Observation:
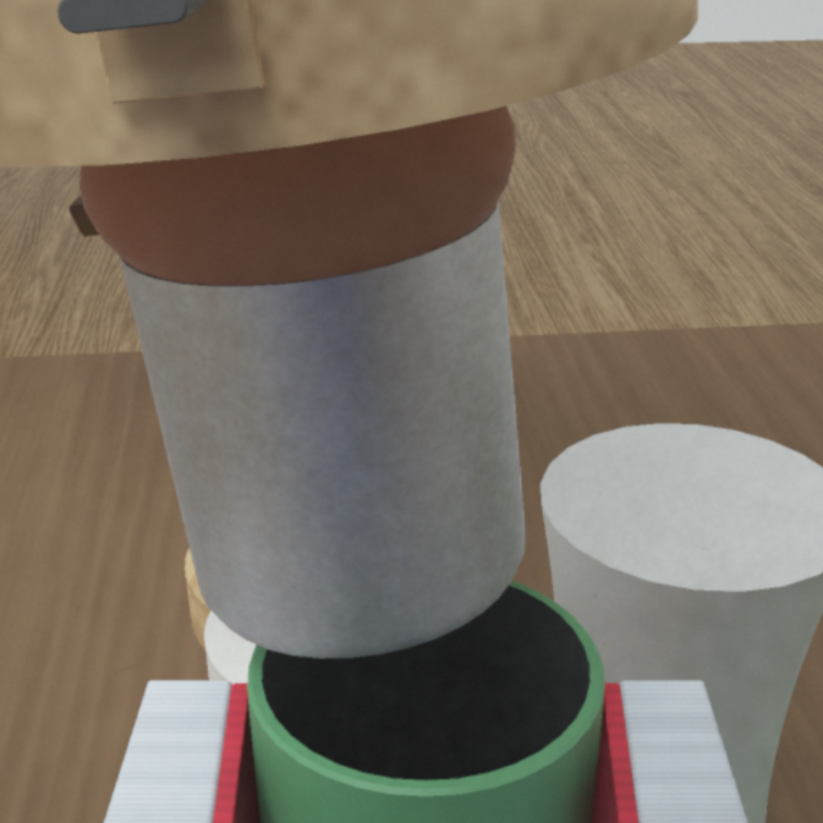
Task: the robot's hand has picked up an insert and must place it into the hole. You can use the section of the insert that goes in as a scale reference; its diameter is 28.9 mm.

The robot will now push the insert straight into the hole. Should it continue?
No. Tilt the insert's tail end 6° to the right, pivoting on its leading end. Move the insert 5.4 mm to the right and 4.0 mm nearer to the camera. Then guide it straight in.
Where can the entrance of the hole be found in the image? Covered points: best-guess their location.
(425, 663)
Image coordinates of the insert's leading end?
(363, 562)
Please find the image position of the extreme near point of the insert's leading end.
(361, 656)
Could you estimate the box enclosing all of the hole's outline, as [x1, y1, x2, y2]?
[261, 571, 590, 779]
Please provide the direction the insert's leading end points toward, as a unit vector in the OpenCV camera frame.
[0.11, 0.87, 0.49]
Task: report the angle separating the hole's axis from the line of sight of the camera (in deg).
51
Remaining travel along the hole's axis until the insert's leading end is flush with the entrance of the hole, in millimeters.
8.3 mm
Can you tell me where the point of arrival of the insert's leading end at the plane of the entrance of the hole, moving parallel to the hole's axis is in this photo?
(366, 636)
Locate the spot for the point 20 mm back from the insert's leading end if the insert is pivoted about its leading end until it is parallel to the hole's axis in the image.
(357, 356)
